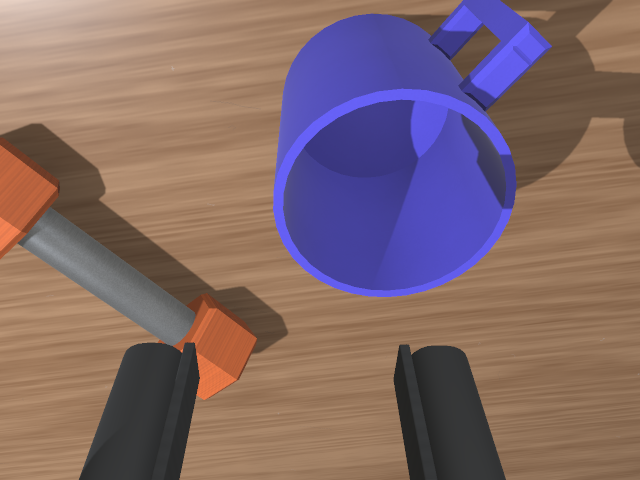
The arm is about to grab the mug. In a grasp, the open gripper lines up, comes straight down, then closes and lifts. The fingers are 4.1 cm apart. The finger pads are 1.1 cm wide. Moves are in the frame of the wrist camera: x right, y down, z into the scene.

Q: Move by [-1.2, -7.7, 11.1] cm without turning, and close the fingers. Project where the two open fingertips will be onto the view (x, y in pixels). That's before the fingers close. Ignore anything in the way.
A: [229, 111] and [329, 114]

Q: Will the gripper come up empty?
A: No

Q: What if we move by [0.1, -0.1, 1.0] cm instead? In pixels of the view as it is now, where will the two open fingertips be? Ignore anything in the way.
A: [210, 343] and [392, 345]

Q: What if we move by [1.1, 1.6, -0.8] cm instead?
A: [246, 451] and [458, 451]
